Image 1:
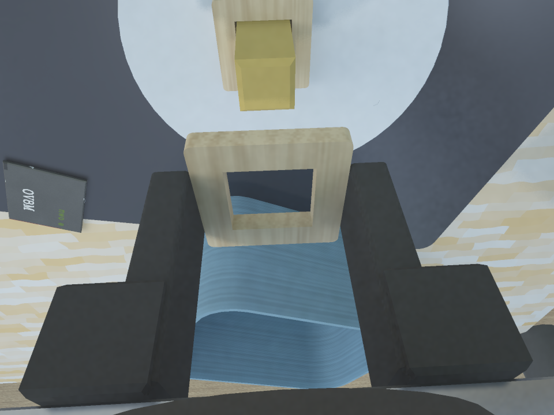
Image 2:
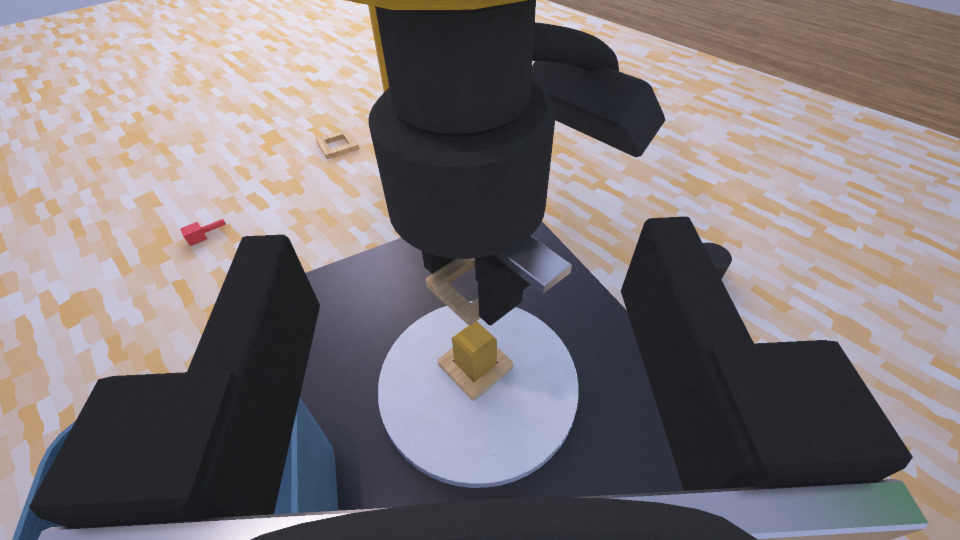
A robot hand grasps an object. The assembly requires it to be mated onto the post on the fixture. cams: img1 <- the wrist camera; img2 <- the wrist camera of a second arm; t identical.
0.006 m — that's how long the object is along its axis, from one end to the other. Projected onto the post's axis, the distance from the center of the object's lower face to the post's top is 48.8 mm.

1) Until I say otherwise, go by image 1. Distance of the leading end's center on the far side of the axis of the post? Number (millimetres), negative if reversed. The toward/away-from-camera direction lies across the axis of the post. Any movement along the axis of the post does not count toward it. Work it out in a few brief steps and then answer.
Image 1: leading end at (270,186), post at (266,88)
Image 2: leading end at (472,287), post at (474,336)
Let g be the gap along the axis, d the offset away from image 1's camera, and s the offset to the right in image 1
s ≈ -0.1 mm
In image 1 it looks 25.0 mm out along the axis: 0.52 g + 0.85 d = 25.0
In image 2 it looks 27.5 mm out along the axis: 0.56 g - 0.52 d - 0.65 s = 27.5
Solving: g = 48.7 mm, d = -0.4 mm
=> -0.4
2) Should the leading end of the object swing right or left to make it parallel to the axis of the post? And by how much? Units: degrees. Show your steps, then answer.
Leading end at (270,186)
10 mm back along its center line: (271,215)
If it were straight, that would be at (272,215)
The difference has a component of 0.3 px left
At about 4.01 px/mm, that's 0.3 / 4.01 = 0.1 mm
Its tail end leans asin(0.1 / 10) = 1° that way, so its leading end points right
=> Left, 1°
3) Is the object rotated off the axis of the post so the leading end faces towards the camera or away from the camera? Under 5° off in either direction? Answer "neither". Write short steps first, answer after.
Leading end at (270,186)
10 mm back along its center line: (271,215)
If it were straight, that would be at (272,215)
The difference has a component of 0.0 px towards the camera
At about 2.55 px/mm, that's 0.0 / 2.55 = 0.0 mm
Its tail end leans asin(0.0 / 10) = 0° that way
=> neither
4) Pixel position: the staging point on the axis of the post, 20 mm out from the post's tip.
(268,123)
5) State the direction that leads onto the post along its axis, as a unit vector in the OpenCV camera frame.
[-0.05, -0.75, 0.66]
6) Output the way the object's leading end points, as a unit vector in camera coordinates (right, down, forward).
[-0.04, -0.75, 0.66]
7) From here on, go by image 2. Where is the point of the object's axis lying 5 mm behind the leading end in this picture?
(472,281)
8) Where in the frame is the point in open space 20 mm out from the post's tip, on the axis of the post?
(473,318)
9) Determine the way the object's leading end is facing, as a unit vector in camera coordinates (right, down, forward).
[0.02, 0.67, 0.74]
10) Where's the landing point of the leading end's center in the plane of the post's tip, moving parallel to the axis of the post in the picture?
(474,336)
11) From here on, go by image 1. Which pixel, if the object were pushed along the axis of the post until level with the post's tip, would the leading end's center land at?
(266,87)
